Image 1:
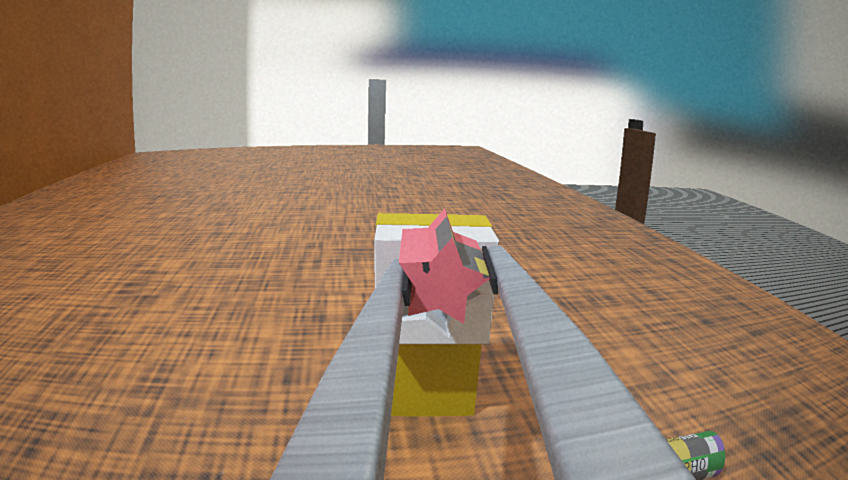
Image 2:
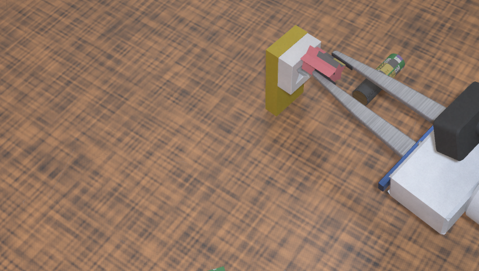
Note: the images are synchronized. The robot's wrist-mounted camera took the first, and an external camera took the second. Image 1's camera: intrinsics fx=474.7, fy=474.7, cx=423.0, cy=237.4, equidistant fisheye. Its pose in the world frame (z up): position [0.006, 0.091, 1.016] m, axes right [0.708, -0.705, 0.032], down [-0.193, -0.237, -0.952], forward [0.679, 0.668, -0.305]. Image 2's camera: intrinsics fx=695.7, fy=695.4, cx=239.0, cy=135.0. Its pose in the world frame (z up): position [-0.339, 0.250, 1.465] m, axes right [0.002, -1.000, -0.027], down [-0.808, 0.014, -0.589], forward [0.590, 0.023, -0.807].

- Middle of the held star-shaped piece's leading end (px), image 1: (437, 246)
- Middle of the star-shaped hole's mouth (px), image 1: (435, 294)
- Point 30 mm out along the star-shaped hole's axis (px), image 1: (441, 335)
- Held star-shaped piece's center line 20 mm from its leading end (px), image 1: (440, 265)
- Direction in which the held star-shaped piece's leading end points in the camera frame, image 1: [-0.02, -0.28, 0.96]
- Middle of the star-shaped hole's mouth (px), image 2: (305, 68)
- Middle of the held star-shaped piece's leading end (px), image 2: (308, 56)
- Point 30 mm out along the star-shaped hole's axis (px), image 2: (329, 83)
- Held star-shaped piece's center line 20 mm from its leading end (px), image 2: (324, 66)
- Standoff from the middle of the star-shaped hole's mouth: 2 mm
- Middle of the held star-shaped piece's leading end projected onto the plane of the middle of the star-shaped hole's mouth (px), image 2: (306, 55)
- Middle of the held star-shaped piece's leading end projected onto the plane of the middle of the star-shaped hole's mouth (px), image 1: (437, 244)
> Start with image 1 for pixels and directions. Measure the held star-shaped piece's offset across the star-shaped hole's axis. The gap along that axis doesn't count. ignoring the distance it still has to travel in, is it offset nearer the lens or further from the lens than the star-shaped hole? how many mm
nearer the lens, 19 mm
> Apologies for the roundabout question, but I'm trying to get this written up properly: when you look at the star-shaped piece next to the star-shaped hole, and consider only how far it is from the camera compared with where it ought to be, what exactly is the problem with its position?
It's too close to the camera
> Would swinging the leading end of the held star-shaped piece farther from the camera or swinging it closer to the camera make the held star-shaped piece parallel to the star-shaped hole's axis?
Closer
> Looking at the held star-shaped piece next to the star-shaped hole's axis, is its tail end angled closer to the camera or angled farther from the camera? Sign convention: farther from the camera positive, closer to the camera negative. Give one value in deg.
-2
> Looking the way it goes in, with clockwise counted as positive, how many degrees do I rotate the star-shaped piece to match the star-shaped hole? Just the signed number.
+10
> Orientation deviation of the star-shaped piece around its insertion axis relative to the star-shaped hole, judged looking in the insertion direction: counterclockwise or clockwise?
counterclockwise
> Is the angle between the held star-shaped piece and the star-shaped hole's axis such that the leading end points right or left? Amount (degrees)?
1 degree right
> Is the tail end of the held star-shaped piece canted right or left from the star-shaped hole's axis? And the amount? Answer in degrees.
1 degree left
